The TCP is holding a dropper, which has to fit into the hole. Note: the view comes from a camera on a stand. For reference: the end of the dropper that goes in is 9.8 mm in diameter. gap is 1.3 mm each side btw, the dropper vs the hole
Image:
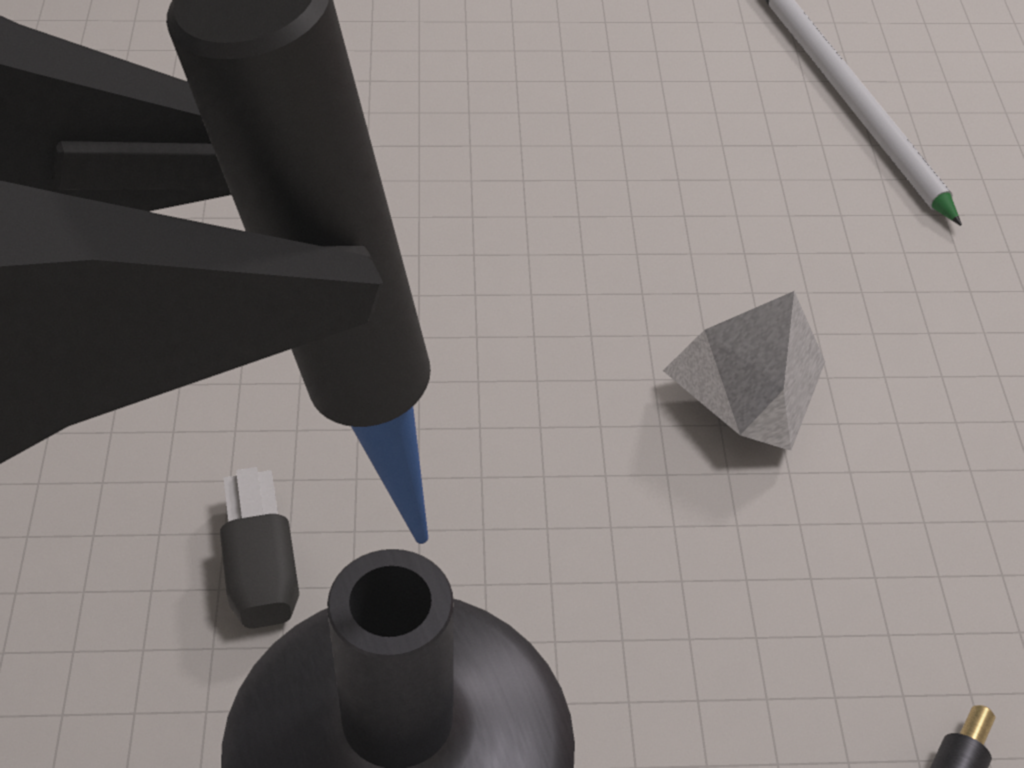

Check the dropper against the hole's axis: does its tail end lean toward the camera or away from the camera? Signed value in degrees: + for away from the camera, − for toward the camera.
-1

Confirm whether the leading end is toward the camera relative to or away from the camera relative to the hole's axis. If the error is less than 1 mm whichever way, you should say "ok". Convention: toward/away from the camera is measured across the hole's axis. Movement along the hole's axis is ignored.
Away

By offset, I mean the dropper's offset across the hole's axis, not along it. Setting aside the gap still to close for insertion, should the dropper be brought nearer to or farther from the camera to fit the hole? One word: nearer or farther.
nearer

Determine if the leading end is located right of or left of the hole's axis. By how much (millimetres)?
Right, 5 mm

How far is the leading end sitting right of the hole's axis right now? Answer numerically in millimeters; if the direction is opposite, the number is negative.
5

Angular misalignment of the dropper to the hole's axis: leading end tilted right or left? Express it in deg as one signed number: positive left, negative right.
-9

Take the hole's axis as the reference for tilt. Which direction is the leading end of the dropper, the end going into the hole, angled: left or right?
right
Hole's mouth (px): (390, 600)
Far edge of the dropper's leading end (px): (421, 532)
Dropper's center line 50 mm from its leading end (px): (348, 313)
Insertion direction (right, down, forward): [-0.03, 0.64, 0.77]
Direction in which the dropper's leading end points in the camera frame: [0.12, 0.61, 0.79]
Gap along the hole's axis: 14 mm
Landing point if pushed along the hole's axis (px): (423, 590)
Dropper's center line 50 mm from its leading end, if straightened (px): (415, 300)
